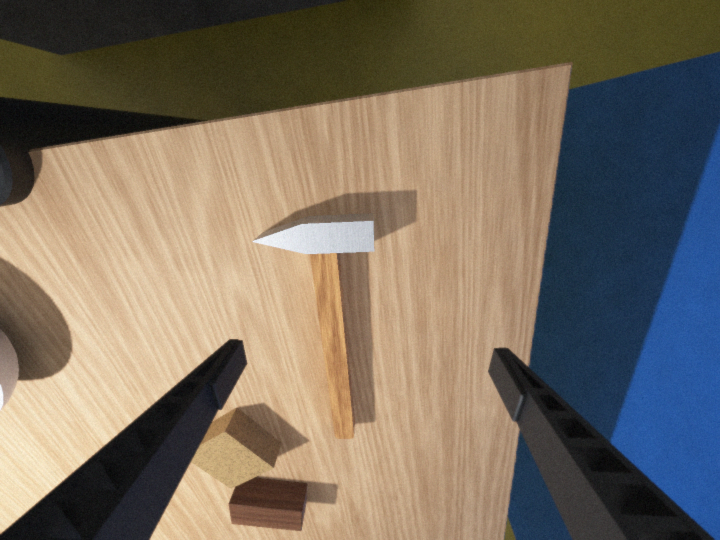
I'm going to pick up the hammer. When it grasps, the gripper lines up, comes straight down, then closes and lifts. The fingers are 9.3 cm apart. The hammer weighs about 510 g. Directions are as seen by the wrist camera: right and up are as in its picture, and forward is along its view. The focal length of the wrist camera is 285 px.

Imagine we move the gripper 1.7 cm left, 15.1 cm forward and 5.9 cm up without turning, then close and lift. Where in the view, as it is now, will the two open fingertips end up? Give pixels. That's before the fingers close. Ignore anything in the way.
[293, 239] and [395, 241]

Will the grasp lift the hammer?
No.
